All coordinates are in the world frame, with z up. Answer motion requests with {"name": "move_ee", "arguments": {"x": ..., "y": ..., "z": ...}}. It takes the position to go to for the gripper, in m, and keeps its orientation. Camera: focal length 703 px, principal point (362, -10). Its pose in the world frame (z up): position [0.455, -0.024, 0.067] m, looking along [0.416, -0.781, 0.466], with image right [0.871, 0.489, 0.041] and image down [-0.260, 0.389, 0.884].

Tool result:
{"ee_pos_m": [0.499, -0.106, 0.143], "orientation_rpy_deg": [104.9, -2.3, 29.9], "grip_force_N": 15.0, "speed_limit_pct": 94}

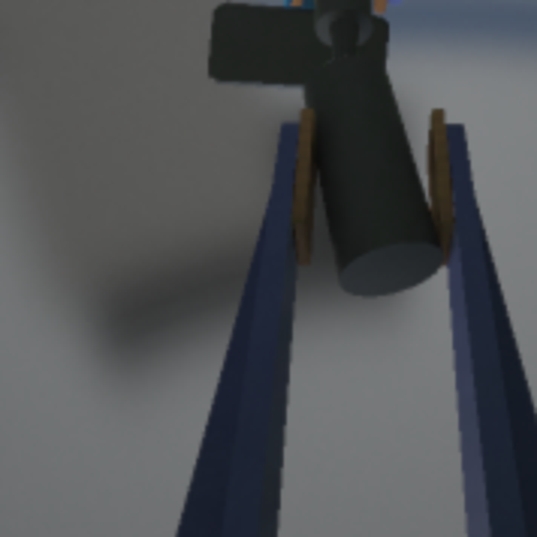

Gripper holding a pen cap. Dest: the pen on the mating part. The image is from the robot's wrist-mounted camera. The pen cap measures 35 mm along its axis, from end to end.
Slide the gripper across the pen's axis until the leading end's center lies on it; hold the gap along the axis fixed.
{"name": "move_ee", "arguments": {"x": 0.499, "y": -0.106, "z": 0.143}}
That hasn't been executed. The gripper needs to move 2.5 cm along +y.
{"name": "move_ee", "arguments": {"x": 0.499, "y": -0.081, "z": 0.143}}
